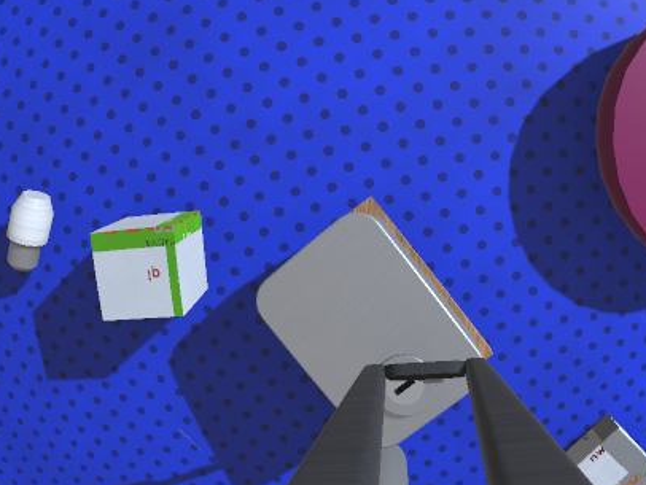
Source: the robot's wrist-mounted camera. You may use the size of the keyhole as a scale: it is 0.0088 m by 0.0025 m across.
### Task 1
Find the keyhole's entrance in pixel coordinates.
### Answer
(404, 386)
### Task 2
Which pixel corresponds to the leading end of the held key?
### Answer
(432, 380)
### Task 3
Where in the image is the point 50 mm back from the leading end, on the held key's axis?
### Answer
(424, 368)
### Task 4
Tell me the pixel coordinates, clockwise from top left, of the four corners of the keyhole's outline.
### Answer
(393, 391), (411, 377), (415, 382), (397, 396)
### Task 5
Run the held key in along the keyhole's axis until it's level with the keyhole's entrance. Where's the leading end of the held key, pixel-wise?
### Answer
(431, 371)
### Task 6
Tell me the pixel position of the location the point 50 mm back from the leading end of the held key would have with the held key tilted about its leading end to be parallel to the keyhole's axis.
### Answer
(435, 433)
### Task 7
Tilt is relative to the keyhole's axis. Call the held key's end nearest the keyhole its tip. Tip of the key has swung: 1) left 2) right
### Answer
2
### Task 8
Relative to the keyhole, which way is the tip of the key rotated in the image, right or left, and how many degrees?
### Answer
Right, 4 degrees
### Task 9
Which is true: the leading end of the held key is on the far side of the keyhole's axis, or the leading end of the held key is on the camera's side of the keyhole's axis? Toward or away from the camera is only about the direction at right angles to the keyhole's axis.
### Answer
Camera's side
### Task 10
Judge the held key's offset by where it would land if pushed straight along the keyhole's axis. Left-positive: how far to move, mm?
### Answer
9.9 mm
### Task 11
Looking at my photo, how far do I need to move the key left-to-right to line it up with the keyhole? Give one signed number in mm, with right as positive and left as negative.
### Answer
-9.9 mm
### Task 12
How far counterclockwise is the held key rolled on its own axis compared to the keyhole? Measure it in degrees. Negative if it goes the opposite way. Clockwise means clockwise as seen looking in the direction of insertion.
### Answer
-34
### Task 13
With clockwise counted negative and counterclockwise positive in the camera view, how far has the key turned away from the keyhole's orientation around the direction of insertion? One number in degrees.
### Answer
-34°
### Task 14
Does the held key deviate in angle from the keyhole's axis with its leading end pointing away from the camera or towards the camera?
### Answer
Away
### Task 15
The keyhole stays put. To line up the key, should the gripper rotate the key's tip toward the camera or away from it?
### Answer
Rotate the tip 20° toward the camera.
